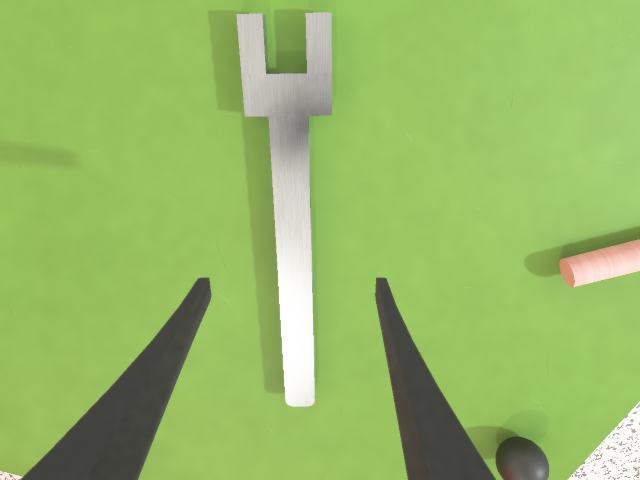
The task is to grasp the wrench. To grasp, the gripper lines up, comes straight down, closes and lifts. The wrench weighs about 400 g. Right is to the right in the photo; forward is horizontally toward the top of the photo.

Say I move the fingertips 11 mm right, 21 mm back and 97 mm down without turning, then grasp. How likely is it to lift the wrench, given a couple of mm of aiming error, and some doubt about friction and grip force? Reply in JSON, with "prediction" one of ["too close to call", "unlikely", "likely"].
{"prediction": "too close to call"}
